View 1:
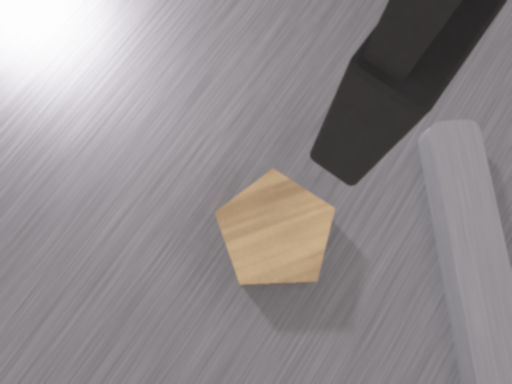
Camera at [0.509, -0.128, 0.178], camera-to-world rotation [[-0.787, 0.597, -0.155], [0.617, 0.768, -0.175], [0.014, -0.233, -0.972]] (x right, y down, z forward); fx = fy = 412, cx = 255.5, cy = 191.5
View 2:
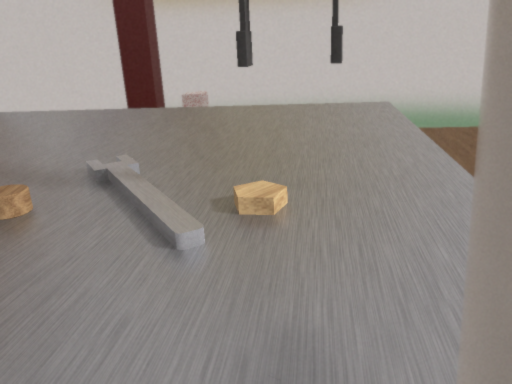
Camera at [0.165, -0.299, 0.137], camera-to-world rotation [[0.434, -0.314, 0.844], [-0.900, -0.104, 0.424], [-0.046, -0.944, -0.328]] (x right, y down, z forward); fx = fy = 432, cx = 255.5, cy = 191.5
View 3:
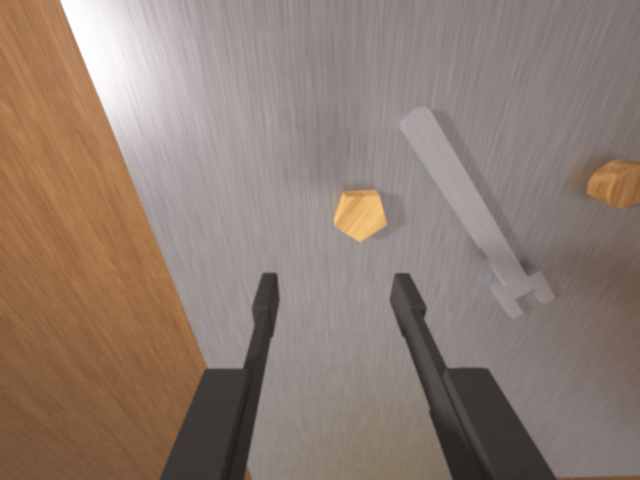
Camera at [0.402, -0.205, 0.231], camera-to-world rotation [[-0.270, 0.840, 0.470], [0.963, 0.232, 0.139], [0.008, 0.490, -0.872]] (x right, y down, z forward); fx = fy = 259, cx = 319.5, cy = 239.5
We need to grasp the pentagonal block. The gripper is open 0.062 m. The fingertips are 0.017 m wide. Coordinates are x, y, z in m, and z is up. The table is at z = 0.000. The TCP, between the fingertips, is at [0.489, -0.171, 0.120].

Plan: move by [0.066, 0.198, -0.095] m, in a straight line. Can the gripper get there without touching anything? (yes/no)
yes

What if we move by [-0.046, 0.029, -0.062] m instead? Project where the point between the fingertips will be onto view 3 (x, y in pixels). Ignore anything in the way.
[389, 187]

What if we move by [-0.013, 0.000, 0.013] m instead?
[344, 284]

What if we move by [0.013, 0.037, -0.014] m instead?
[382, 300]

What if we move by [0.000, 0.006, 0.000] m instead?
[346, 289]

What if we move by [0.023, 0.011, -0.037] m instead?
[337, 280]

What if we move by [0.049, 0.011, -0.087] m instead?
[325, 268]

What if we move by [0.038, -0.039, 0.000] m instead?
[254, 322]

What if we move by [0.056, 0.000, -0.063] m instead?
[311, 288]
